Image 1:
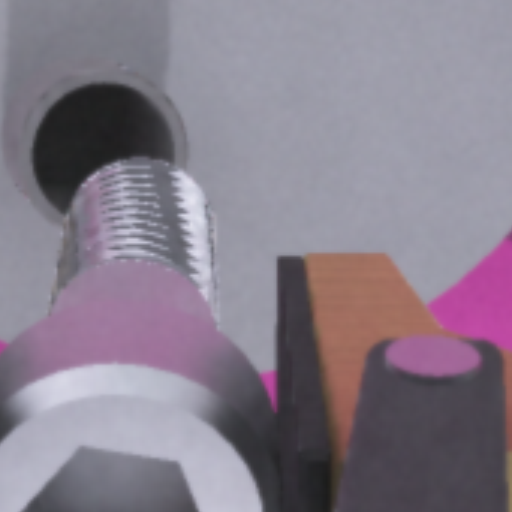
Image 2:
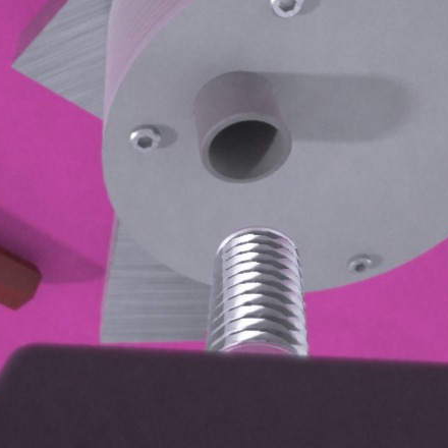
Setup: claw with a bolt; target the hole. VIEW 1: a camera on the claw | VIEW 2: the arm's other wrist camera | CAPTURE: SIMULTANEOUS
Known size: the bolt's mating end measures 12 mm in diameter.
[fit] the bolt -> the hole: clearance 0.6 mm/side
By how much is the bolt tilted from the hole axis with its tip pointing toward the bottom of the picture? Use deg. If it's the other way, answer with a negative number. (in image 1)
-11
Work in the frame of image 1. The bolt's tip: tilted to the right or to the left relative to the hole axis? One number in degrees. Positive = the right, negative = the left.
12
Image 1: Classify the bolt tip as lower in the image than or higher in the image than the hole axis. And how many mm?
lower, 2.4 mm
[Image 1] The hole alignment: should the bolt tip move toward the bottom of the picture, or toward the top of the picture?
up
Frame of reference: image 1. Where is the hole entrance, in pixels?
(103, 154)
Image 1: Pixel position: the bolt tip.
(140, 226)
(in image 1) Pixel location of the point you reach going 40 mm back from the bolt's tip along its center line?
(119, 481)
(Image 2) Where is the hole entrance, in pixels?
(246, 150)
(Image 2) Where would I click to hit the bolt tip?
(257, 259)
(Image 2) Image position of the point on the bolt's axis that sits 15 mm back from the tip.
(257, 342)
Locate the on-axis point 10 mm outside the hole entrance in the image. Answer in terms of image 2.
(256, 192)
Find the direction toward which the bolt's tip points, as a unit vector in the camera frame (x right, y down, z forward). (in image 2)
[0.00, -0.37, 0.93]
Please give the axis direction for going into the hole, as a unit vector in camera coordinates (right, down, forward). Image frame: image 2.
[-0.17, -0.57, 0.81]
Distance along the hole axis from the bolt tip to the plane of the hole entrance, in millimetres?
24.0 mm
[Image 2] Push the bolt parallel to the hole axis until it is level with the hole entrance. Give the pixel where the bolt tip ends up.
(233, 146)
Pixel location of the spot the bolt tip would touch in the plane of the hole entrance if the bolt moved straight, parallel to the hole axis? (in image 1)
(92, 180)
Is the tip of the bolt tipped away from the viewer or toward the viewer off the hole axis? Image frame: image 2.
away
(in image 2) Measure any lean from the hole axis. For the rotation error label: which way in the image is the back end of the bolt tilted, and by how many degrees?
Left, 8°
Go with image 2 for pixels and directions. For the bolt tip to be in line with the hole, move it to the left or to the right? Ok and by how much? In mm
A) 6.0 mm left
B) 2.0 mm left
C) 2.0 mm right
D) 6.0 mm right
C
